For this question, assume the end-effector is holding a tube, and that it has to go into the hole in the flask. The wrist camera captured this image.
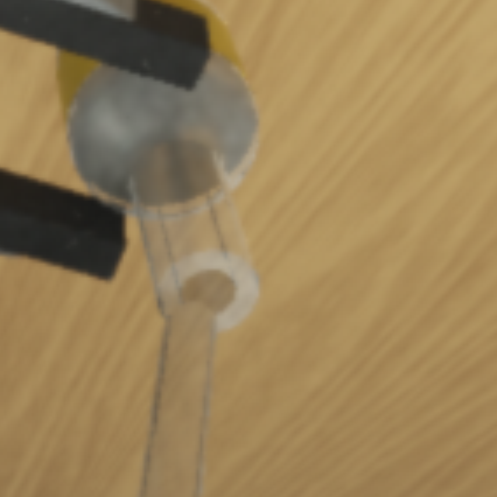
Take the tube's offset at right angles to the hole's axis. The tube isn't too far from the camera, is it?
Yes, it is.
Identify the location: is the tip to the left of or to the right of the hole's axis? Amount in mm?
left, 4 mm
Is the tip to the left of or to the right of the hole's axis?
left
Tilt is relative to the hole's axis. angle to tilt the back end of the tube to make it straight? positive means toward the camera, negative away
-12°
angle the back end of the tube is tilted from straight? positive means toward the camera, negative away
+12°
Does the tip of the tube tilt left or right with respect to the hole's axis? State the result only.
right
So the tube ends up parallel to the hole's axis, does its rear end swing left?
no
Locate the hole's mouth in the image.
(208, 293)
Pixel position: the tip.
(190, 324)
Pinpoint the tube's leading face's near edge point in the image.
(185, 301)
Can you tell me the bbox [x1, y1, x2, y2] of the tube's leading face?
[164, 300, 217, 347]
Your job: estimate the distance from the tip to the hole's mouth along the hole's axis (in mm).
4 mm
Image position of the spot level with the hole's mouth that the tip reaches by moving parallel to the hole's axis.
(186, 307)
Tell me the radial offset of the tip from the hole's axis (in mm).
4 mm
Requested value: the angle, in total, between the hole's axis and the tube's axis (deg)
15°
